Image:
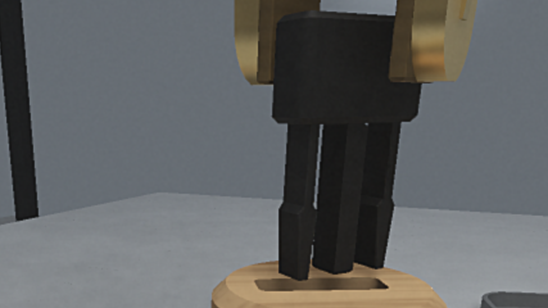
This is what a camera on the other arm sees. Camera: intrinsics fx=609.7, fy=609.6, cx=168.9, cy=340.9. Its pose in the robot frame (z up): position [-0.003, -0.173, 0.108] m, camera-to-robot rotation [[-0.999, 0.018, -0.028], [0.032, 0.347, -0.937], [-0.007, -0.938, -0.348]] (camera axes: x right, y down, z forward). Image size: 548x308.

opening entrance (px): [320, 284]
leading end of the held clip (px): [331, 270]
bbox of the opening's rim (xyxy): [252, 277, 392, 291]
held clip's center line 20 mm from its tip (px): [342, 154]
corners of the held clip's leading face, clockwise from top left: [277, 272], [360, 260], [384, 268], [298, 281]
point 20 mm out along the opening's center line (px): [330, 167]
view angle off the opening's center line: 74.2°
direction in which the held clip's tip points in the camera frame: [0.01, 0.93, 0.37]
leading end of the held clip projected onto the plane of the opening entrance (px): [330, 279]
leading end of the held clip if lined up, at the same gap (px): [321, 274]

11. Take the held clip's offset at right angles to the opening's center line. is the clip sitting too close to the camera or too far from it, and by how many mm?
too far from the camera, 3.6 mm

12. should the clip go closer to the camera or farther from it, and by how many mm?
closer to the camera, 3.6 mm

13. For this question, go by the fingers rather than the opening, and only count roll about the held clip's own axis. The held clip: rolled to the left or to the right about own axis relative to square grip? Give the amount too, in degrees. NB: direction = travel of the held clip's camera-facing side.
29.5° left

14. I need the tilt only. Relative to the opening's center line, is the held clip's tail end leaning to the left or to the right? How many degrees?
0.0°

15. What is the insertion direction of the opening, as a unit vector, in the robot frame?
[0.00, -0.02, -1.00]

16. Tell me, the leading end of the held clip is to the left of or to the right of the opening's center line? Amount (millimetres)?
1.8 mm right

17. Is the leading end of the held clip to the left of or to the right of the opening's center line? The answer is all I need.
right

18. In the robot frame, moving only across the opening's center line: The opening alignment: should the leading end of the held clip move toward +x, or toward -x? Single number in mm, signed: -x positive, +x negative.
-2.7

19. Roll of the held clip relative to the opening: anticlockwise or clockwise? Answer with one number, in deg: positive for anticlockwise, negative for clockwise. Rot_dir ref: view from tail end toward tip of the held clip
23.6

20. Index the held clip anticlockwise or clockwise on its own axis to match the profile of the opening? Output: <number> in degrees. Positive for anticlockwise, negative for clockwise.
-23.6

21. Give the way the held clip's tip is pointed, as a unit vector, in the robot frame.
[0.00, -0.02, -1.00]

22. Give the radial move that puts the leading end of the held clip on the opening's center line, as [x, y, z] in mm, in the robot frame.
[2.7, 2.9, -0.1]
